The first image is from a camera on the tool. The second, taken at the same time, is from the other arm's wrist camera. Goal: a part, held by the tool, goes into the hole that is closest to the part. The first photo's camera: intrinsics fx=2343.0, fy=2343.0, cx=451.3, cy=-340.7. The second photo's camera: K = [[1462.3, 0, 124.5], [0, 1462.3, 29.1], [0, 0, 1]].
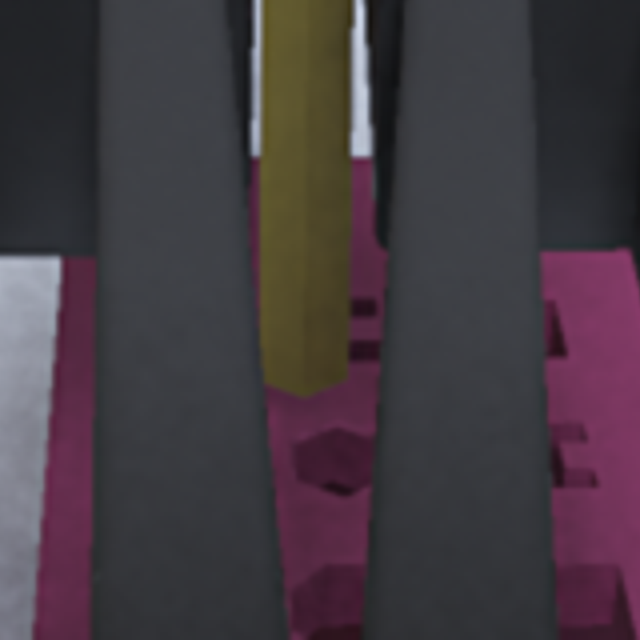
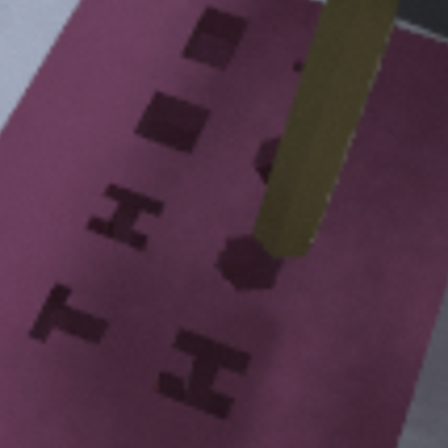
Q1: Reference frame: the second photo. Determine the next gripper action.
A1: Swing the part's back end 3 degrees left and 2 degrees closer to the camera, pivoting on its leading end. Turn it 3 degrees counterclockwise, as seen from its back end. Move the part 3.7 mm left and 0.8 mm farther from the camera. Then slide it straight in.
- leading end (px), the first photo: [303, 362]
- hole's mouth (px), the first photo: [340, 458]
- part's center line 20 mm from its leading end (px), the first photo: [305, 174]
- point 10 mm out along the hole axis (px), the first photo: [347, 365]
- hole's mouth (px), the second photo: [249, 262]
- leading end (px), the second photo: [284, 233]
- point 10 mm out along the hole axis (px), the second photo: [258, 221]
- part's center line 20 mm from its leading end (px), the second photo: [317, 137]
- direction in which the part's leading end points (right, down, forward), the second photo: [-0.12, 0.68, 0.72]
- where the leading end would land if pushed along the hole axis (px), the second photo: [274, 274]
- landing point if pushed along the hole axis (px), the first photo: [297, 456]

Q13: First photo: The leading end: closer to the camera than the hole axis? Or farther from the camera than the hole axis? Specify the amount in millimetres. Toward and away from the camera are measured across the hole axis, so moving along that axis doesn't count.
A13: 0.0 mm
